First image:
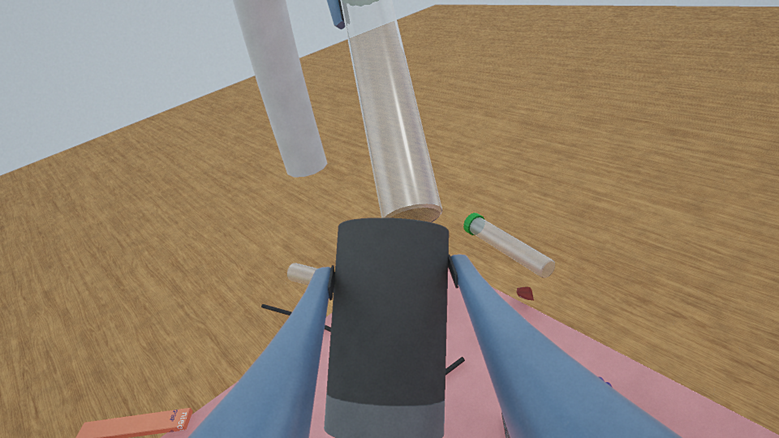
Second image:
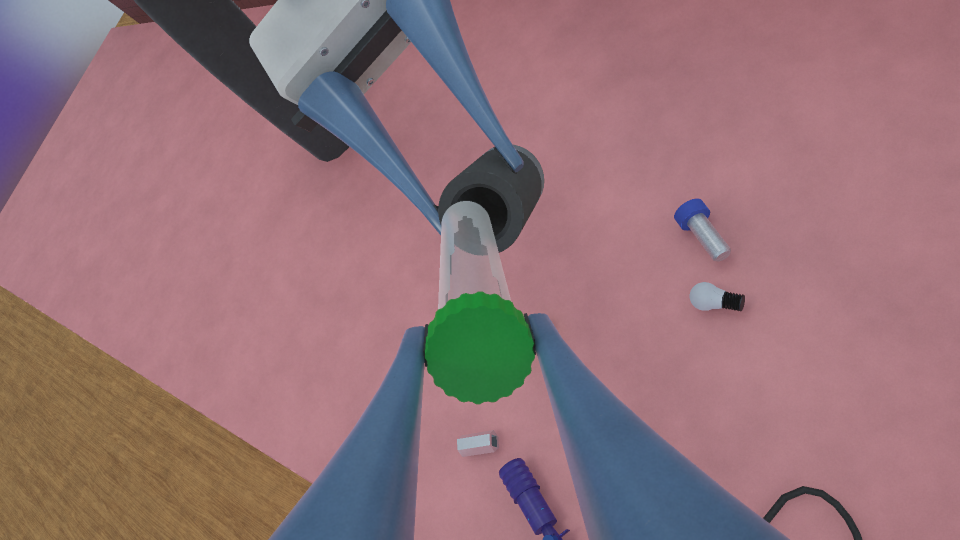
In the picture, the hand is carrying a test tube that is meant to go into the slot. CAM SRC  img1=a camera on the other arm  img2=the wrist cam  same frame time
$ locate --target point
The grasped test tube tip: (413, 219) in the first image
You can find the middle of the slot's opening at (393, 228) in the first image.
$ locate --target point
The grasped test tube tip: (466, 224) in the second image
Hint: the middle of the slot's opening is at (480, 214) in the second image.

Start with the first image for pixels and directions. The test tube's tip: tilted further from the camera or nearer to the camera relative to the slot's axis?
Nearer
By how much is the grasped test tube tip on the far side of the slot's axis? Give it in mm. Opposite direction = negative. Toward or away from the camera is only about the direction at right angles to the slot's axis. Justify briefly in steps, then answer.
The first image: tip at (413, 219), slot at (393, 228)
The second image: tip at (466, 224), slot at (480, 214)
Let g be the gap along the axis, d the offset away from the first image's camera, and s the offset to the right in the first image
s ≈ 7.0 mm
In the first image it looks 3.8 mm out along the axis: 0.98 g - 0.18 d = 3.8
In the second image it looks -2.1 mm across the axis (right is positive): 0.99 d - 0.13 s = -2.1
Solving: g = 3.7 mm, d = -1.2 mm
Final answer: -1.2
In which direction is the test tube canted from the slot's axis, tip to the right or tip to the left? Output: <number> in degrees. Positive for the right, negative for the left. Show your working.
Tip at (413, 219)
50 mm back along its center line: (388, 106)
If it were straight, that would be at (418, 92)
The difference has a component of 28.9 px to the left
At about 2.53 px/mm, that's 28.9 / 2.53 = 11.4 mm
Its rear end leans asin(11.4 / 50) = 13° that way, so its tip points to the right
Final answer: 13
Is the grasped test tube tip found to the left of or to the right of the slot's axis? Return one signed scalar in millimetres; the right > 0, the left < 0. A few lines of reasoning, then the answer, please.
Tip at (413, 219), slot at (393, 228)
Gap along the axis ≈ 3.6 mm
Pushed straight in, it lands at (412, 228)
Its miss has a component of 19.1 px to the right
Scale that way ≈ 2.73 px/mm
Offset = 19.1 / 2.73 = 7.0 mm
Final answer: 7.0
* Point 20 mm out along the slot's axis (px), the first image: (396, 176)
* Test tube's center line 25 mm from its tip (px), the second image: (467, 240)
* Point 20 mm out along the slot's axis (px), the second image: (469, 227)
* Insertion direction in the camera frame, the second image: [0.23, -0.36, 0.90]
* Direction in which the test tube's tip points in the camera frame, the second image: [-0.05, -0.34, 0.94]
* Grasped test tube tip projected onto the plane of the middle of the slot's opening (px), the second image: (467, 222)
